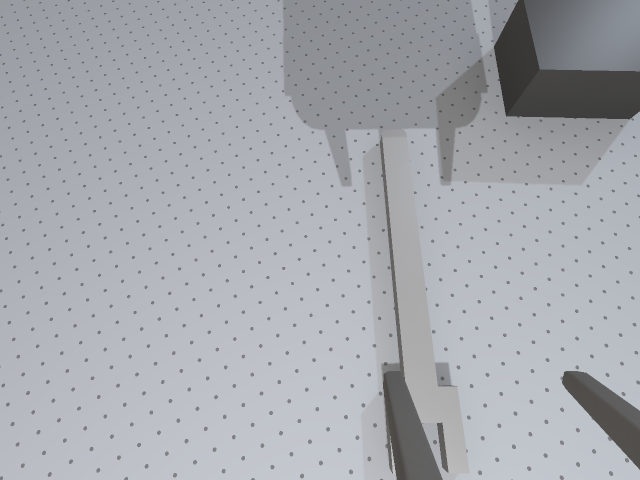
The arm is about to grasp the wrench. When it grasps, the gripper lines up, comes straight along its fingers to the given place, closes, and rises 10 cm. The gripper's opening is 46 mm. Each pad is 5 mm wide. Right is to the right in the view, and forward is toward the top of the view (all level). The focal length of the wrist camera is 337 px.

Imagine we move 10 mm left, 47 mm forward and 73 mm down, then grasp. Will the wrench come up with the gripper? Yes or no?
Yes

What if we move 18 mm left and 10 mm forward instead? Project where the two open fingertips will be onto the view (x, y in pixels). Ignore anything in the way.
(336, 340) and (491, 340)

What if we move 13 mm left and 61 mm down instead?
(346, 372) and (447, 372)
